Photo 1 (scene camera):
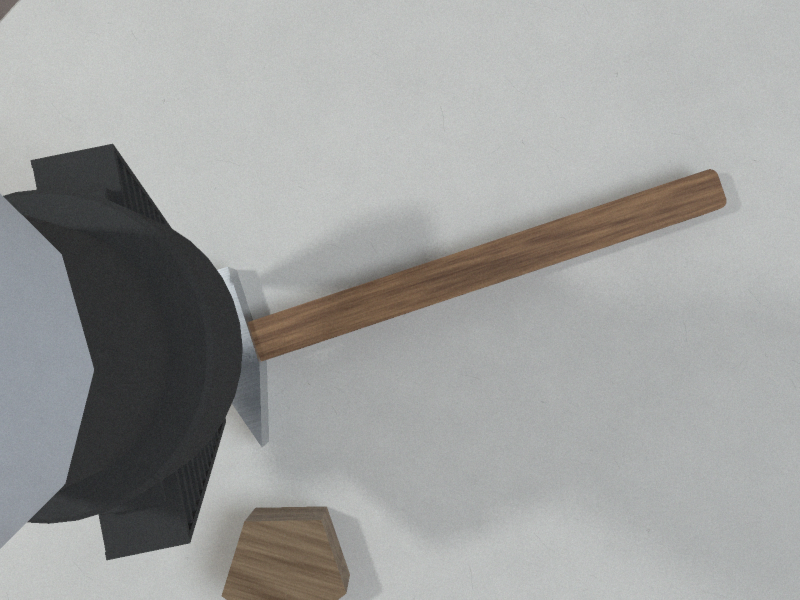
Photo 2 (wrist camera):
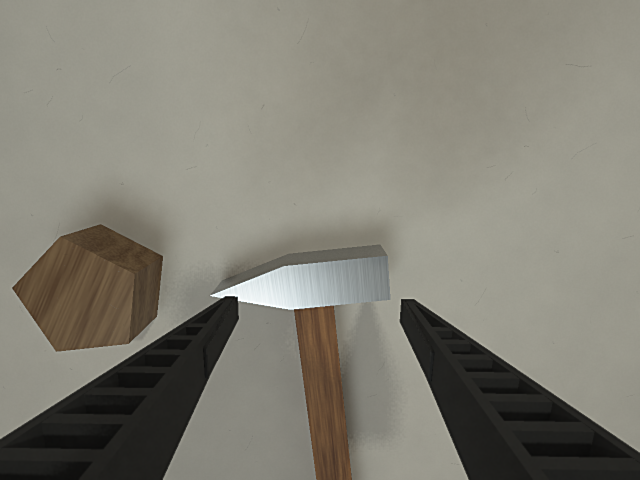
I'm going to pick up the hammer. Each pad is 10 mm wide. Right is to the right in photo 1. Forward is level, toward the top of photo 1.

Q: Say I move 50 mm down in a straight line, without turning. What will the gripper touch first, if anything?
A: The hammer
